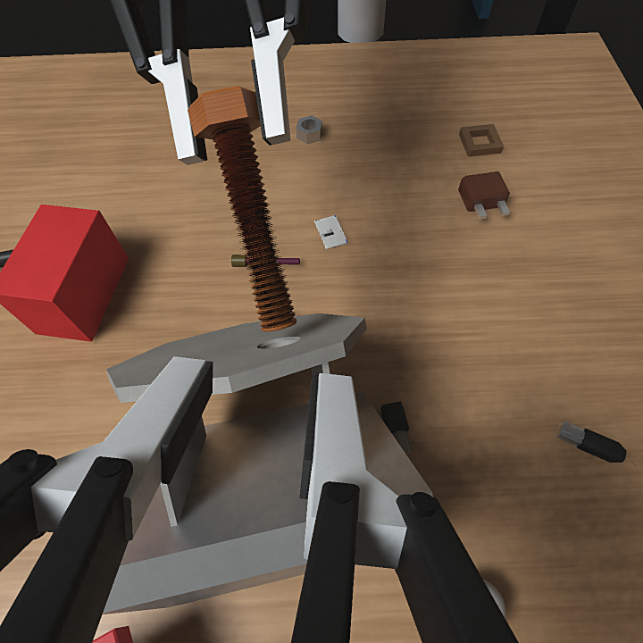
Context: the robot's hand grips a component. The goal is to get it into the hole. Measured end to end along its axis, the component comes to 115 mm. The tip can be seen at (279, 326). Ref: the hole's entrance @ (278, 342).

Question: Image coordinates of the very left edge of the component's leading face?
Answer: (262, 330)
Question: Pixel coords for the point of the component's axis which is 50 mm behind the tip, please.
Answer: (256, 232)
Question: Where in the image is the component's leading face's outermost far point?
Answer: (278, 324)
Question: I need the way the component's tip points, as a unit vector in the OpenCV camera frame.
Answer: [0.22, 0.96, 0.17]
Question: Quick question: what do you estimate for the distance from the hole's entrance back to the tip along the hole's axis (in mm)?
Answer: 8.2 mm
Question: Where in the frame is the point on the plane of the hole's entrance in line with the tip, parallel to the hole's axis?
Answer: (282, 341)
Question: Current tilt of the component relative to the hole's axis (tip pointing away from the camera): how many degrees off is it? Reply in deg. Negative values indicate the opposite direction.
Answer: 0
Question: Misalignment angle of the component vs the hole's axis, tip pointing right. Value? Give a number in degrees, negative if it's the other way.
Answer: 3
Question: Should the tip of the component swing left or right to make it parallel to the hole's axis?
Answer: Left
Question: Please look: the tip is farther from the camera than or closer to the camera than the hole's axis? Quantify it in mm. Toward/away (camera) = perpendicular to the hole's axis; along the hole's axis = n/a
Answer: Can't tell exactly from this view: somewhere between 7.0 mm closer and 5.0 mm farther. A closer look or another angle would help.
